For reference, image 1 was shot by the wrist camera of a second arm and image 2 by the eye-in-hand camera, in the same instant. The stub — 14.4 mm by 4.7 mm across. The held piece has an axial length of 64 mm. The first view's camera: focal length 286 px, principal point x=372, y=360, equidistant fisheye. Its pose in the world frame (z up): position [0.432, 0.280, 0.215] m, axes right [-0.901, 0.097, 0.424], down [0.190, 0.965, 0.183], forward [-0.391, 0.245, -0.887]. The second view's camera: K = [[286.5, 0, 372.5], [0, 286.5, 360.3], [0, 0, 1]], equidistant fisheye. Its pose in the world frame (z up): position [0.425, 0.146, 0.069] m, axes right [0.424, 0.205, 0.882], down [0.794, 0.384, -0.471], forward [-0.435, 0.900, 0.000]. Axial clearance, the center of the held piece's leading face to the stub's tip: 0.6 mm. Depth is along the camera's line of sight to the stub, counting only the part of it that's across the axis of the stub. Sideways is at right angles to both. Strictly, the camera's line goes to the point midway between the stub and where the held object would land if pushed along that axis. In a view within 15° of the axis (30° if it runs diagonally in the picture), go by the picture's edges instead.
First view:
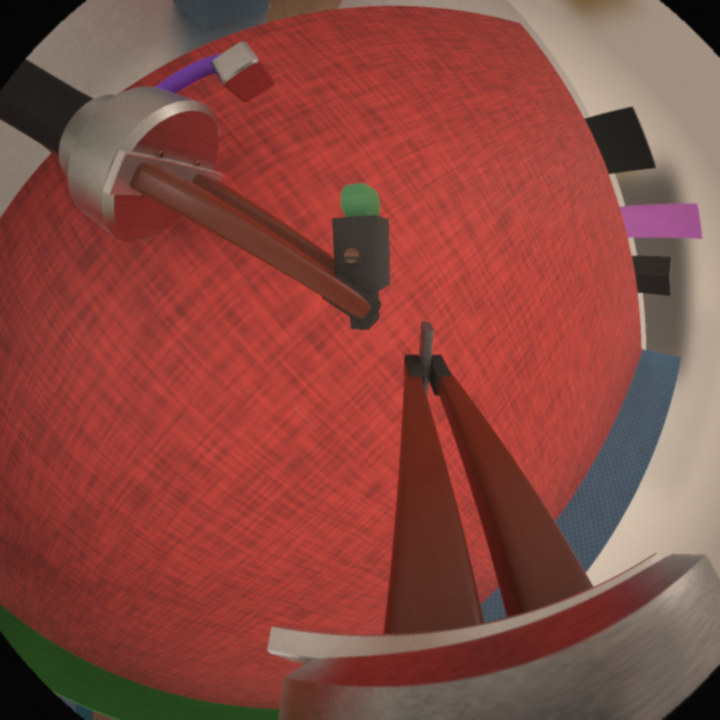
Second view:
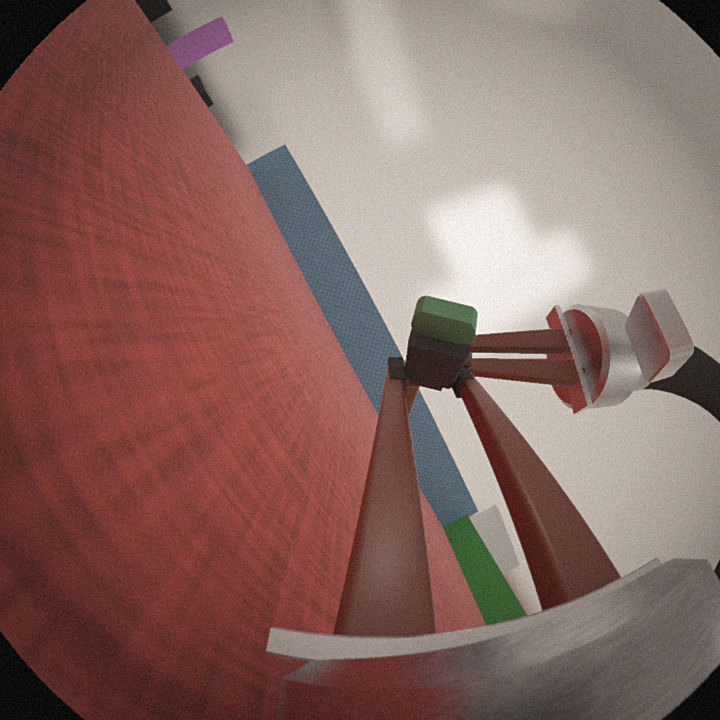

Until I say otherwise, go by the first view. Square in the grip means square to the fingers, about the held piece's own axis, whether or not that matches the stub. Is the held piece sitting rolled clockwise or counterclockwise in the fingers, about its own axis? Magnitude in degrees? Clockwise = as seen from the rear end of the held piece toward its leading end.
clockwise, 16°

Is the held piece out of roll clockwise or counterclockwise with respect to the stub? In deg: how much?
clockwise, 16°

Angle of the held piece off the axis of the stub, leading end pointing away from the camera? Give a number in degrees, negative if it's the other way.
-2

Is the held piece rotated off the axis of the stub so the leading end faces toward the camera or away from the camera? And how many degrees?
toward, 2°

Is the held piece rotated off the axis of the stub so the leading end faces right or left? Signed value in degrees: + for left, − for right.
-2
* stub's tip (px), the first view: x=427, y=325
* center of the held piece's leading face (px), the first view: x=365, y=324
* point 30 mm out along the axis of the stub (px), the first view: x=430, y=263
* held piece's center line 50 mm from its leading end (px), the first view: x=362, y=217
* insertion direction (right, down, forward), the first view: [0.00, 0.90, 0.44]
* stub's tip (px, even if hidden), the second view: x=422, y=335
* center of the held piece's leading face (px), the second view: x=426, y=380
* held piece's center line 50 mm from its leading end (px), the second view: x=442, y=330
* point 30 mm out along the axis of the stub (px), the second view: x=431, y=303
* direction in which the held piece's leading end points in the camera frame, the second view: [0.04, 0.46, 0.89]
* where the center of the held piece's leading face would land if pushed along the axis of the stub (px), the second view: x=426, y=380
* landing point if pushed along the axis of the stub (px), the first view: x=365, y=325

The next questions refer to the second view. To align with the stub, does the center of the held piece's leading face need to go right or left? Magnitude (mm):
left, 9.7 mm

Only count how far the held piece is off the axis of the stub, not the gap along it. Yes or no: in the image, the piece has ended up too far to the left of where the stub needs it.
No

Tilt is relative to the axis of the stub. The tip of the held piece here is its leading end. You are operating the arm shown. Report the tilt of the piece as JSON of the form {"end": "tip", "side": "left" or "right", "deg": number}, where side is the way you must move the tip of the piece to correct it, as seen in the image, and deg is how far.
{"end": "tip", "side": "left", "deg": 2}

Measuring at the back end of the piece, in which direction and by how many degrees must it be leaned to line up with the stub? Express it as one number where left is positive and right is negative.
-2°
